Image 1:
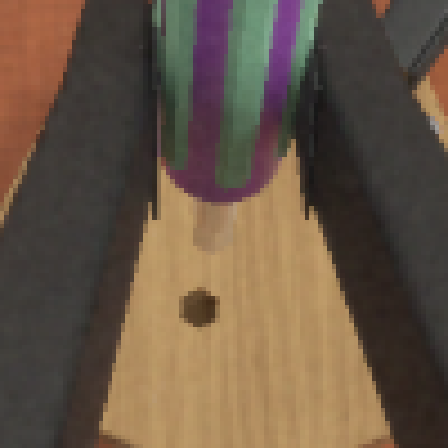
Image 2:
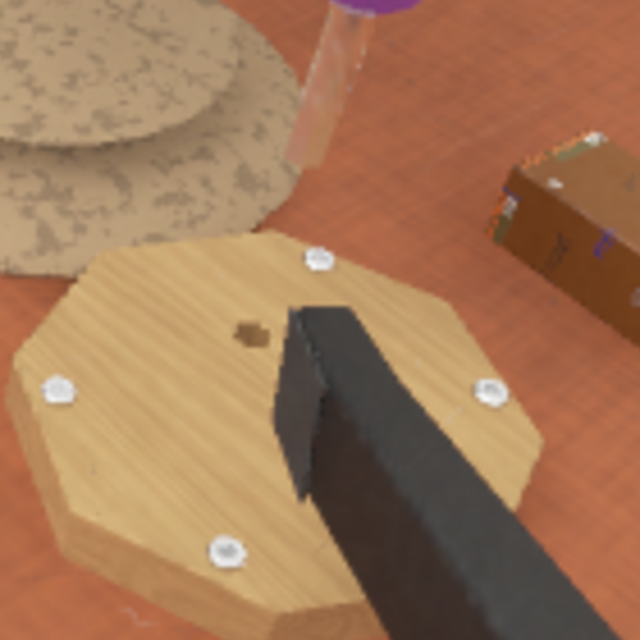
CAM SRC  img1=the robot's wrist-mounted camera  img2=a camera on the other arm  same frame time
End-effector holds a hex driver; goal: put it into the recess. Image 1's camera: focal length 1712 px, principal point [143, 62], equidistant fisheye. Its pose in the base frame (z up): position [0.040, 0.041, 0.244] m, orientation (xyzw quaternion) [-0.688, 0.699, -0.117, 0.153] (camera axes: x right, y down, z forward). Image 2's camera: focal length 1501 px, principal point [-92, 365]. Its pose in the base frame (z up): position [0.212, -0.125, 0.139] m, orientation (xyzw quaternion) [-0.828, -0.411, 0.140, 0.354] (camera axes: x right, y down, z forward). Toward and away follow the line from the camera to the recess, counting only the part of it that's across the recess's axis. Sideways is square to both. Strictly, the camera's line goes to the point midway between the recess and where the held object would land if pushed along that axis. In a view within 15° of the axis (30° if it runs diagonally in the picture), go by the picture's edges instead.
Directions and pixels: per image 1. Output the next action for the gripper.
Tilt the hex driver's top 3° left and 4° down in the image, pivoting on its bottom. Turn it 3° clockwise, as seen from its top. Move the hex driver 2.8 mm left and 1.1 mm down in the image. Then slide it straight in.
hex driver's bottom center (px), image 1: [211, 234]
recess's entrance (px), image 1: [198, 308]
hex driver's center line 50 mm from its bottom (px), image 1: [226, 89]
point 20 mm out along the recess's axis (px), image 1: [195, 277]
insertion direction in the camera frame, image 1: [0.05, 0.38, 0.93]
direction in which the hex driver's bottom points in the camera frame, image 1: [0.00, 0.44, 0.90]
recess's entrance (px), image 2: [252, 334]
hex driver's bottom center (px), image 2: [303, 156]
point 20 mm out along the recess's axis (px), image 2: [279, 246]
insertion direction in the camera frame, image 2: [-0.06, 0.70, 0.71]
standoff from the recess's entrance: 40.3 mm
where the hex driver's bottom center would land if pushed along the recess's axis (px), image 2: [245, 344]
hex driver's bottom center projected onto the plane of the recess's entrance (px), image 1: [215, 301]
